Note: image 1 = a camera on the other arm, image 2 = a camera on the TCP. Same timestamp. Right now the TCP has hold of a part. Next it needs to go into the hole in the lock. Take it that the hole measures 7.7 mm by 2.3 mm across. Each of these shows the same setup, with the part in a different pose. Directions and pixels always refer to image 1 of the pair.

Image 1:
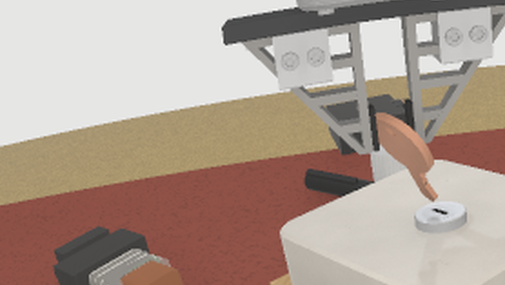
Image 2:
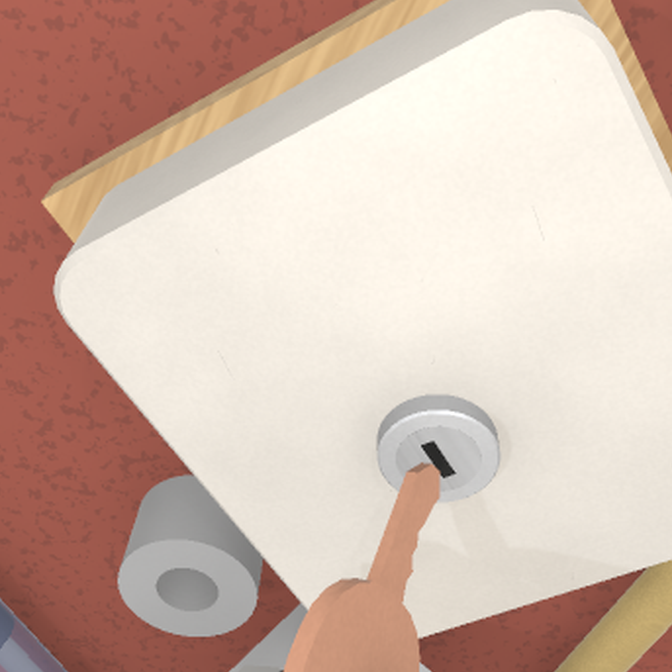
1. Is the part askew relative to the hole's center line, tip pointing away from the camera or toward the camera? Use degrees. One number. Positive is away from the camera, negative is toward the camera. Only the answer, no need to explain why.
28
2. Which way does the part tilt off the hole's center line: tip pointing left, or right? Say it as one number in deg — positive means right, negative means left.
15
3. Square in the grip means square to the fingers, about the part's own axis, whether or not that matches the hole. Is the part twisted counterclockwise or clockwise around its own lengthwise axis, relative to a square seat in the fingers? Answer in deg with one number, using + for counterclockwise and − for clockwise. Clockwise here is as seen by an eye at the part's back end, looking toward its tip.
35
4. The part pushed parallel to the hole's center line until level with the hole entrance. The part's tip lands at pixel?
(434, 209)

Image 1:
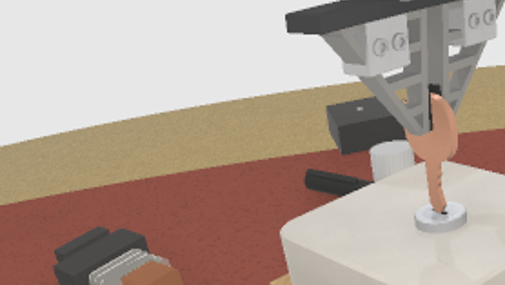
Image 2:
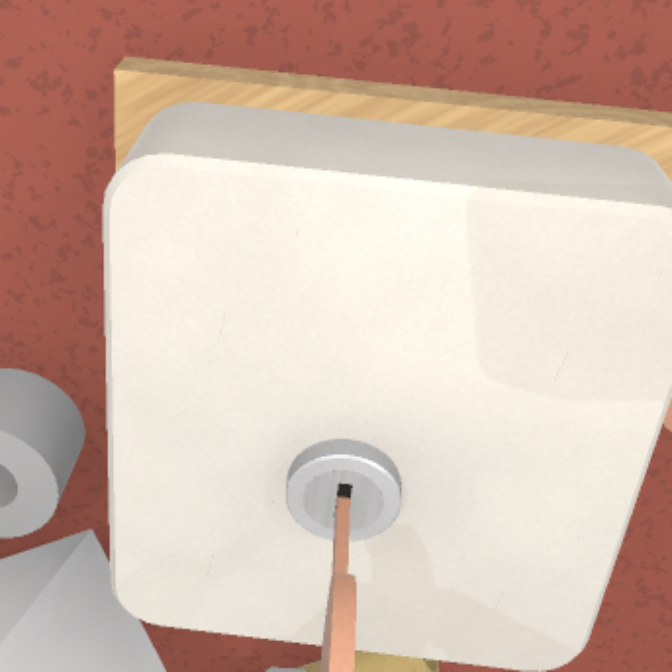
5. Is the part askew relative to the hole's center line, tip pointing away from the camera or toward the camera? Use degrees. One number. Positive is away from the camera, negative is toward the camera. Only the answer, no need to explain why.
0
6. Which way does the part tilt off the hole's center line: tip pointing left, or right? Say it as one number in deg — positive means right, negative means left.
0
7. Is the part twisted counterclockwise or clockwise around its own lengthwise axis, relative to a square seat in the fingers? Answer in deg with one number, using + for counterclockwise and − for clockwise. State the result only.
-4
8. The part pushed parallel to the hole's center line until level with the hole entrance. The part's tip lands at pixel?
(439, 211)

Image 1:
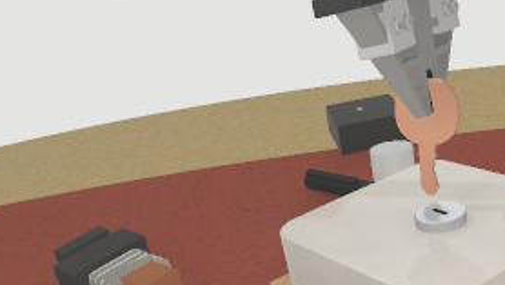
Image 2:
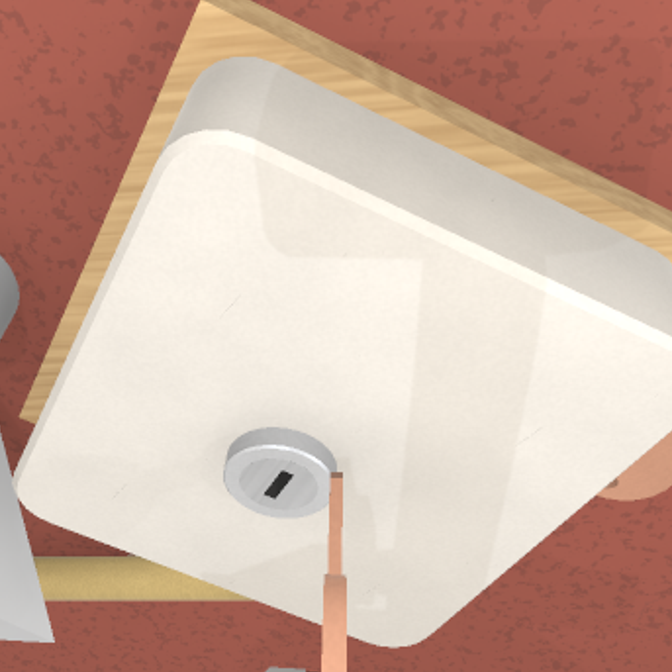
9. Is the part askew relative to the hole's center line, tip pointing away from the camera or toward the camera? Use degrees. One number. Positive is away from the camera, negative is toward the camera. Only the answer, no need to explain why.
-3
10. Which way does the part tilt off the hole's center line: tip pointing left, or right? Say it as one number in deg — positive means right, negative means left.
-3
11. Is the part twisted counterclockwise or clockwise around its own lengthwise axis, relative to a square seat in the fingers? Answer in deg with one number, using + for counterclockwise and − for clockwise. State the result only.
0
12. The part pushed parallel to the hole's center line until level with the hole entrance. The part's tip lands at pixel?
(432, 200)
